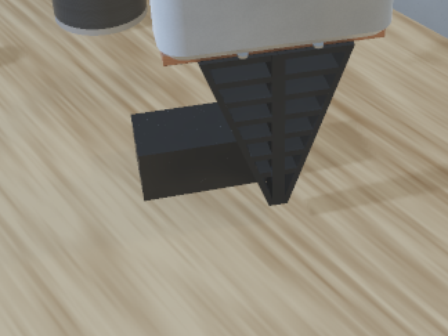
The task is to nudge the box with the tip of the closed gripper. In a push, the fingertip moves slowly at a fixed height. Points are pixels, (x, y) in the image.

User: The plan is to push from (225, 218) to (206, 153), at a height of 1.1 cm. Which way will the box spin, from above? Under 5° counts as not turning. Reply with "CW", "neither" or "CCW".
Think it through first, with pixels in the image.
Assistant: In the image, it goes mostly up.
The center of mass is at (206, 146). Projected to the push's height, it's at (206, 152).
The push's line passes through the center of mass.
Pushing up, through the center of mass, slides it with almost no turn.
Answer: neither
